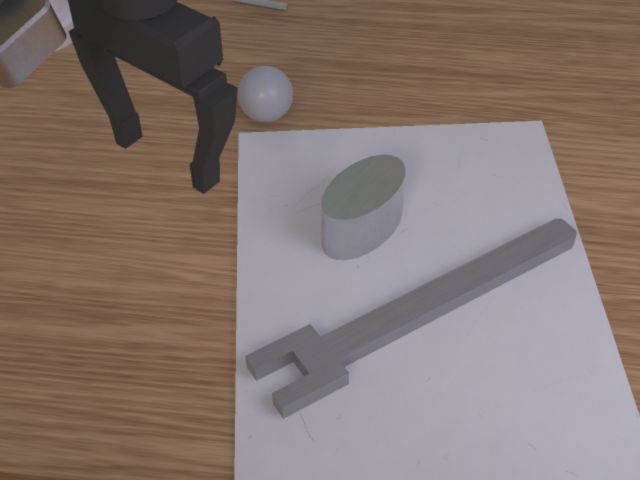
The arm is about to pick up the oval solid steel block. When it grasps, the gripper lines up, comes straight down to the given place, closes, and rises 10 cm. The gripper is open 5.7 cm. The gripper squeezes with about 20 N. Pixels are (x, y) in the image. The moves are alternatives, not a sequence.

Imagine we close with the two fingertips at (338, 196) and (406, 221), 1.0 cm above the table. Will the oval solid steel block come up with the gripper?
Yes.

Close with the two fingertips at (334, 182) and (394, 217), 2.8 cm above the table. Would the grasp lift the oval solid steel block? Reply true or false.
true

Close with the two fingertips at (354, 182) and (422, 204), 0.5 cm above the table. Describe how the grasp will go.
It slips out of the fingers as they lift.
